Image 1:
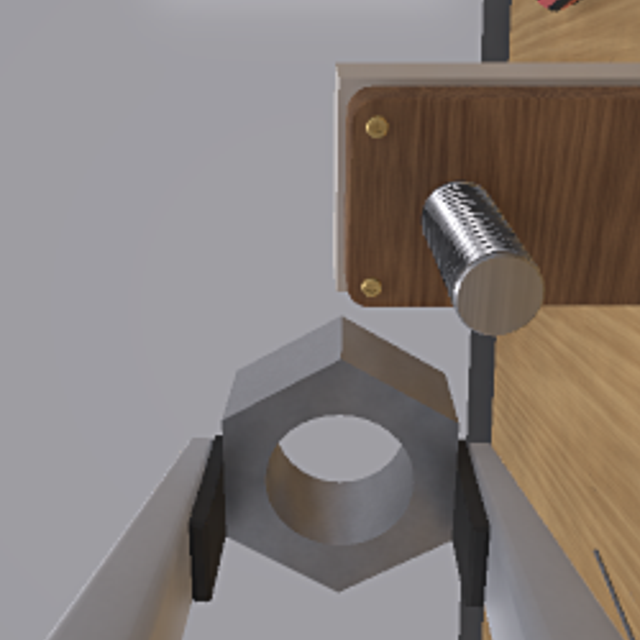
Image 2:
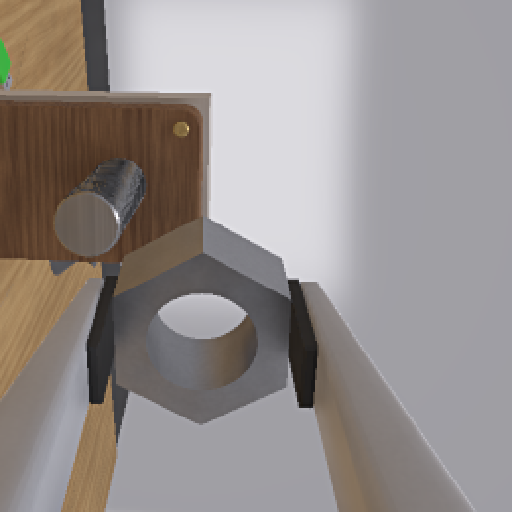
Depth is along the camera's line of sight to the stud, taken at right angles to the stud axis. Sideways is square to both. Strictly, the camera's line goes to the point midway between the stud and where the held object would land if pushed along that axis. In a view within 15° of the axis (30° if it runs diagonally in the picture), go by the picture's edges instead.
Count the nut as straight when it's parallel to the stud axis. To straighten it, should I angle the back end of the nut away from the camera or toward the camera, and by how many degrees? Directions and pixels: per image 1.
Away from the camera, 7 degrees
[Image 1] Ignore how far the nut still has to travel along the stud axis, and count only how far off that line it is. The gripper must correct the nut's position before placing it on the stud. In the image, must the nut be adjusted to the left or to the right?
To the right
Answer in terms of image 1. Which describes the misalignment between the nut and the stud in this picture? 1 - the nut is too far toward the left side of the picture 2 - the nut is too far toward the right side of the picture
1
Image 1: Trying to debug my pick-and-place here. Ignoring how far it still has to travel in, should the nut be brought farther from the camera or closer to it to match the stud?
Farther
